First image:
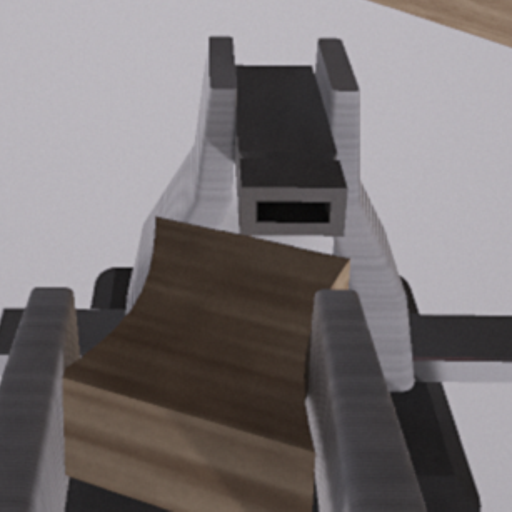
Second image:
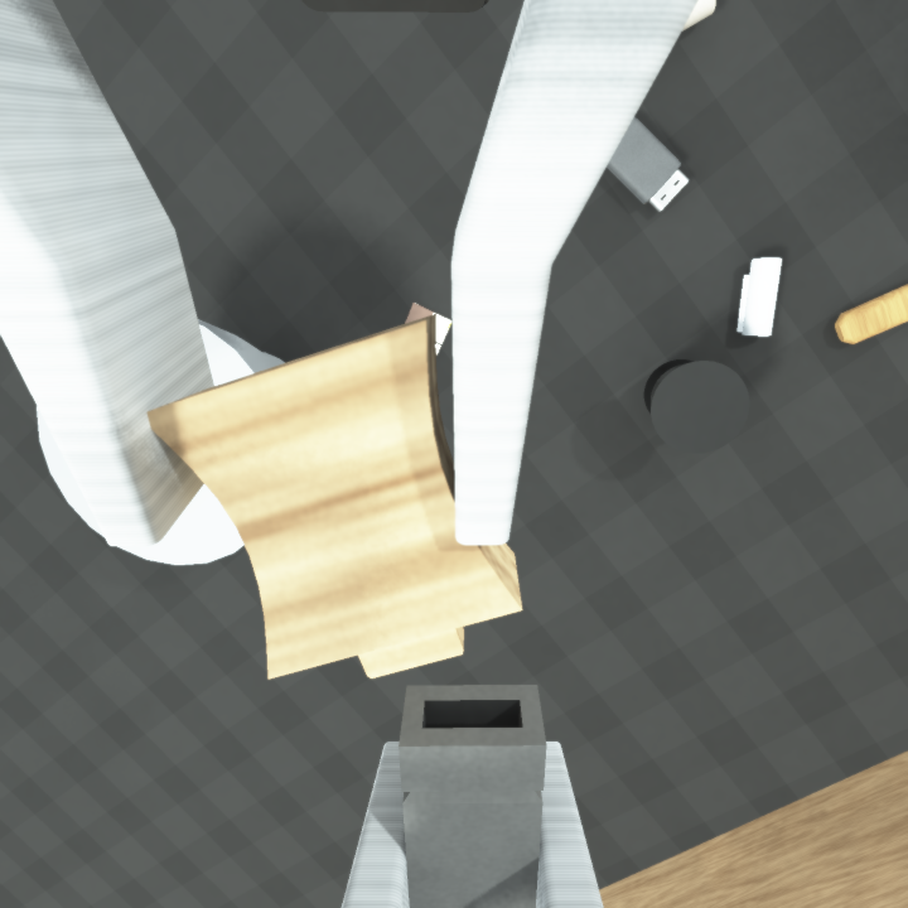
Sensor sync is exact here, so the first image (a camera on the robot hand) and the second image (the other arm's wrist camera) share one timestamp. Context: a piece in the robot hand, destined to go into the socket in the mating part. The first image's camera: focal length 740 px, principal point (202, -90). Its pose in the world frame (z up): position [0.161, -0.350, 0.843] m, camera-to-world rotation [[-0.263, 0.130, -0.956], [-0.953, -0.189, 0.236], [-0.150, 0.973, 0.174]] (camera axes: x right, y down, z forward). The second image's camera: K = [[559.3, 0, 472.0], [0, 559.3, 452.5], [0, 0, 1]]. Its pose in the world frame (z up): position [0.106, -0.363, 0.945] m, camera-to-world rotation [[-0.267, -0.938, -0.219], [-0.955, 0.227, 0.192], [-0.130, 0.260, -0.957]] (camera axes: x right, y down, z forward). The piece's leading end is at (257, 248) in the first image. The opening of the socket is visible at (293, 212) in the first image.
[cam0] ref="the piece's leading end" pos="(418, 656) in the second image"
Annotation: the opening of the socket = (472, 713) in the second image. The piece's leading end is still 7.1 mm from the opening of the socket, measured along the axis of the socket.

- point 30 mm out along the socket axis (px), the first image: (330, 429)
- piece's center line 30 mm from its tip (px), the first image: (177, 462)
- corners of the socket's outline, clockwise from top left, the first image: (256, 200), (331, 201), (329, 223), (255, 222)
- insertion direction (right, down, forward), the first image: [0.00, -0.29, 0.96]
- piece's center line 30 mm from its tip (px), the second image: (299, 360)
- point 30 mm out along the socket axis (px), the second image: (472, 436)
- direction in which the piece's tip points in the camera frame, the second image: [0.30, 0.91, 0.27]
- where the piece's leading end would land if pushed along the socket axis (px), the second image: (420, 711)
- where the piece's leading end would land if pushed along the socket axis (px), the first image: (253, 209)
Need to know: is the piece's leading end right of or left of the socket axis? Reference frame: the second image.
left
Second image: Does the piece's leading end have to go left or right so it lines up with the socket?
right
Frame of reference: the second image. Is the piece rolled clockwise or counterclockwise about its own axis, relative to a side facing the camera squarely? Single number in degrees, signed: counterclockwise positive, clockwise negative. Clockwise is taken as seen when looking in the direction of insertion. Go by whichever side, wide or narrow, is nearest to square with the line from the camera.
-19
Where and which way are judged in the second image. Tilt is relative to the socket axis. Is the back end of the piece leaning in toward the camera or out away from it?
away
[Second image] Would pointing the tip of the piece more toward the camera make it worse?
Yes
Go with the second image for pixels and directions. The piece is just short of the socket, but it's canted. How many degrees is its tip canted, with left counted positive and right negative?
-17°
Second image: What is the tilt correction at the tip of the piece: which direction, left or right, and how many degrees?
Left, 17°
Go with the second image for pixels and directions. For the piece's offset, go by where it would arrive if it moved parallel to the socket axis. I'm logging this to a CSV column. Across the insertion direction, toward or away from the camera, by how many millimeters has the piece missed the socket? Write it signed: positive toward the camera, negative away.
-0.6
